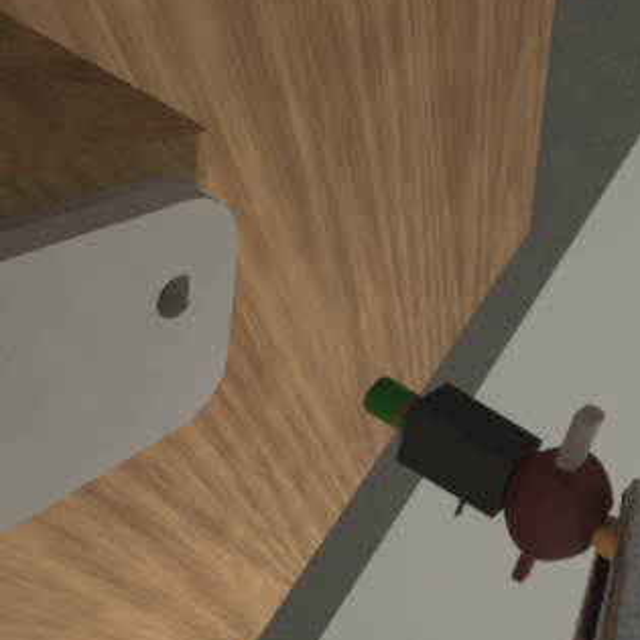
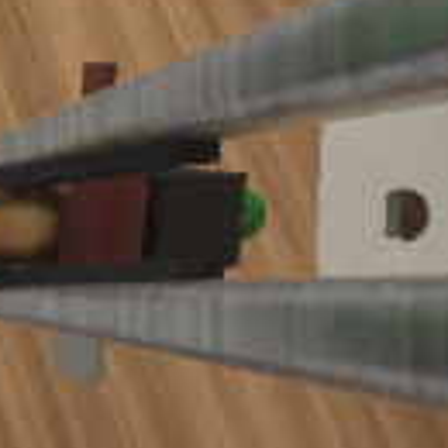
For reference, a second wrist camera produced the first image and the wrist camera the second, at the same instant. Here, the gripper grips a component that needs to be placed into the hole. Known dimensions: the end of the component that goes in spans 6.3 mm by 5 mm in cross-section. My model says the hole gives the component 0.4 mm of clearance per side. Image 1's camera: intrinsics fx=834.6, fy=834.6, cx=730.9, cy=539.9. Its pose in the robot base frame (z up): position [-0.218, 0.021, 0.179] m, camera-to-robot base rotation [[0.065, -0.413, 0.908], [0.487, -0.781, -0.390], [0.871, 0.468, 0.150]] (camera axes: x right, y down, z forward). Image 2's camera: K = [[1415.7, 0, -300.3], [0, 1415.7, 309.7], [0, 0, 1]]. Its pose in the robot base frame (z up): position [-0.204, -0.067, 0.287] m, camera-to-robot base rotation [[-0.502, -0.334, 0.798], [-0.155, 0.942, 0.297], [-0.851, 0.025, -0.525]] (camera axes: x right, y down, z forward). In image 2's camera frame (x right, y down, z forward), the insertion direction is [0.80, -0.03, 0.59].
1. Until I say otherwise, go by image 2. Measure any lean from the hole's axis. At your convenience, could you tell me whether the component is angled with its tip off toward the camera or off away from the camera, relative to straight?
Away

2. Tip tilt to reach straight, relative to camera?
3° toward the camera.

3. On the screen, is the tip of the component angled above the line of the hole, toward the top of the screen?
Yes

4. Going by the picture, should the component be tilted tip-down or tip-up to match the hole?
tip-down

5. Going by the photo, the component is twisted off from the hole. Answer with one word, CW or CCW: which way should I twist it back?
CCW

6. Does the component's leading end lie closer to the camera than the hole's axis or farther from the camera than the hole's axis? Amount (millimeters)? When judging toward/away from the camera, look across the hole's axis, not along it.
Farther, 4.1 mm
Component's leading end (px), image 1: [376, 393]
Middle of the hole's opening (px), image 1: [176, 296]
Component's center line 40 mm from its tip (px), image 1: [600, 530]
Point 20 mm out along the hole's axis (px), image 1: [299, 370]
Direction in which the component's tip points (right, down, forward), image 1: [-0.85, -0.52, -0.02]
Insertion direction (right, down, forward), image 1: [-0.85, -0.52, -0.09]
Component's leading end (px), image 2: [242, 214]
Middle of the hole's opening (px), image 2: [402, 215]
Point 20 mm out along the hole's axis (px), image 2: [319, 214]
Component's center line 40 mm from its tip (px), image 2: [38, 226]
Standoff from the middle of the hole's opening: 30.1 mm
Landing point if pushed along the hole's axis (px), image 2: [371, 216]
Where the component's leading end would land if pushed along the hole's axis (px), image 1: [198, 286]

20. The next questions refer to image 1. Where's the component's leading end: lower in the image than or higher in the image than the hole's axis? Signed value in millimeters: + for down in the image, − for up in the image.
-2.9

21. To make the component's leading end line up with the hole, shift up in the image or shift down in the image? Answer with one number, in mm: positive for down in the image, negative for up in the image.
2.9
